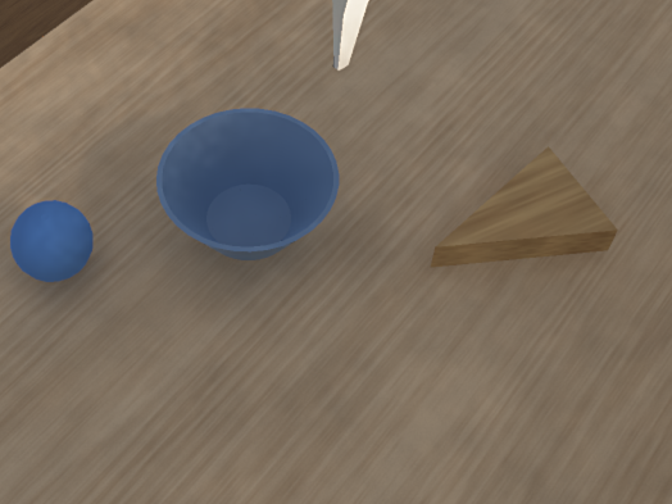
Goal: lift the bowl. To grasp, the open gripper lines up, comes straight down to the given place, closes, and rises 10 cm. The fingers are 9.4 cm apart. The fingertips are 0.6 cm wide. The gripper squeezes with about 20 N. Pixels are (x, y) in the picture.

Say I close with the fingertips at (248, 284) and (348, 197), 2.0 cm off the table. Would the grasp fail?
Yes.
